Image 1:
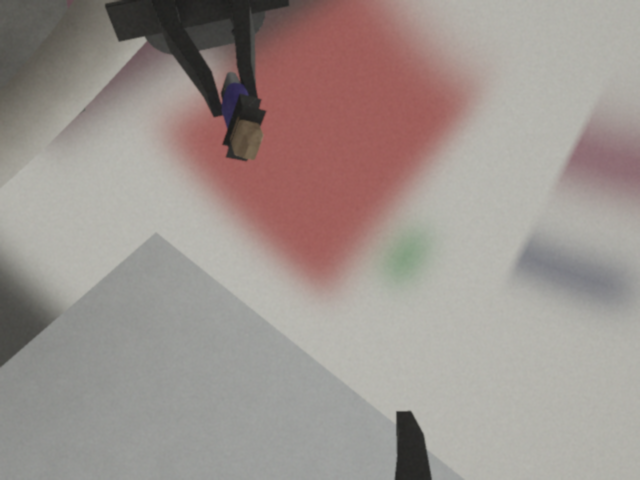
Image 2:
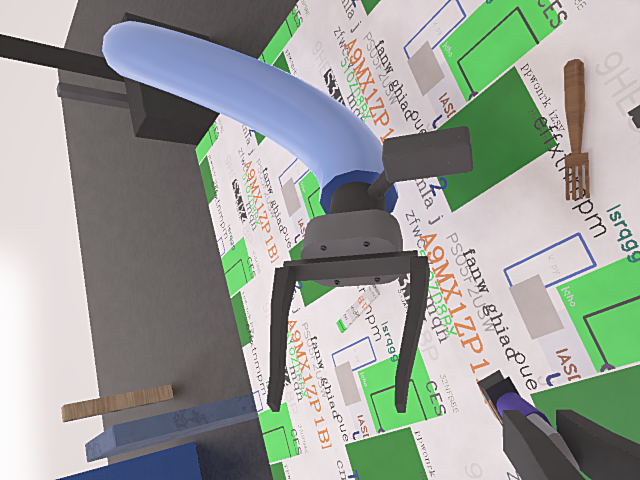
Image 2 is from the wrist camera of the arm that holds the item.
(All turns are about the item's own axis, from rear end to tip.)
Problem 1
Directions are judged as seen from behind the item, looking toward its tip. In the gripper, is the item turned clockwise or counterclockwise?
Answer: counterclockwise
